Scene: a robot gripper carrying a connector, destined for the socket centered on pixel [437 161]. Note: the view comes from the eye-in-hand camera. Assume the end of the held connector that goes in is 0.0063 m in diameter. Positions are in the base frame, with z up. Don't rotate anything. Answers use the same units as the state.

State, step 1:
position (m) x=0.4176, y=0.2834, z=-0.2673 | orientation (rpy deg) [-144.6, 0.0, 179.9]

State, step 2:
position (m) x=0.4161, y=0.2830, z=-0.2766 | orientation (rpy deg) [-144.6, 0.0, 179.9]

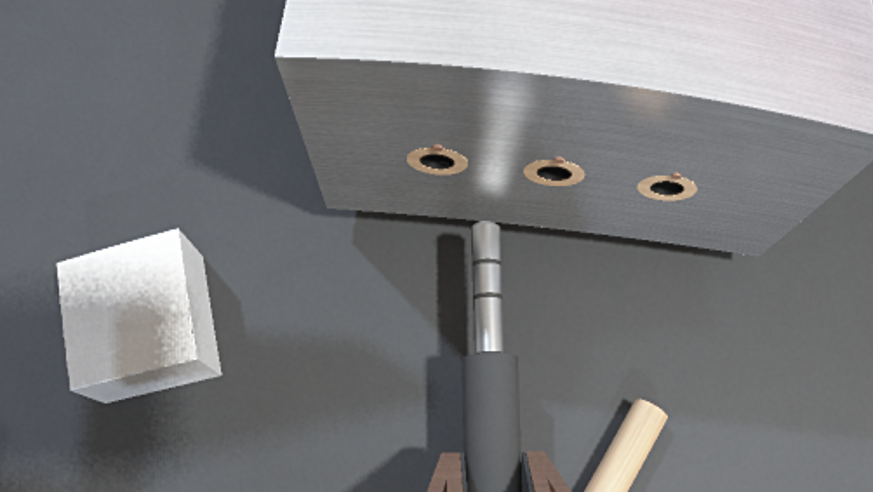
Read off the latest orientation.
[-144.6, 0.0, 179.9]

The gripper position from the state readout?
x=0.4161, y=0.2830, z=-0.2766

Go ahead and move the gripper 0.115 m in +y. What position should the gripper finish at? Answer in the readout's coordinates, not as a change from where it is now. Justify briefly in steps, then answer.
Now at x=0.4161, y=0.2830, z=-0.2766
Move by x=0.0000, y=0.1150, z=0.0000
x: 0.4161 + 0.0000 = 0.4161
y: 0.2830 + 0.1150 = 0.3980
z: -0.2766 + 0.0000 = -0.2766
Answer: x=0.4161, y=0.3980, z=-0.2766

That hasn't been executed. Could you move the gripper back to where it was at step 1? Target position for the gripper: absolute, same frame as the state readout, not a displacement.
x=0.4176, y=0.2834, z=-0.2673
